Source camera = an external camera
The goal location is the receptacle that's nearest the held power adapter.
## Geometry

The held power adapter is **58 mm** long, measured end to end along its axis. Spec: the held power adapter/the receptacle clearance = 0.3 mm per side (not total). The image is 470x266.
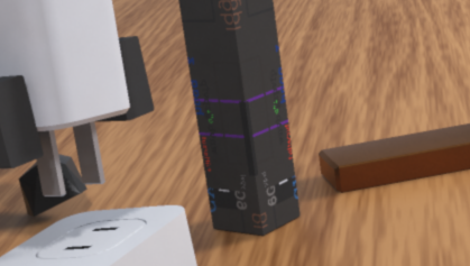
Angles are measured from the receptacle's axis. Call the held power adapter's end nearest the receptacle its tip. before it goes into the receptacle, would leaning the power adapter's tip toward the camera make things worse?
yes
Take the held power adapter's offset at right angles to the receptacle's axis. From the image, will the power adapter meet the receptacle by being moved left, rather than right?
No
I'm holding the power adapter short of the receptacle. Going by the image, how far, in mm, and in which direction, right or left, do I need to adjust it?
1 mm, right
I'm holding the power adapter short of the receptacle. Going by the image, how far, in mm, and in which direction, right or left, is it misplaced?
1 mm, left
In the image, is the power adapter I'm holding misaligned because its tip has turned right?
No
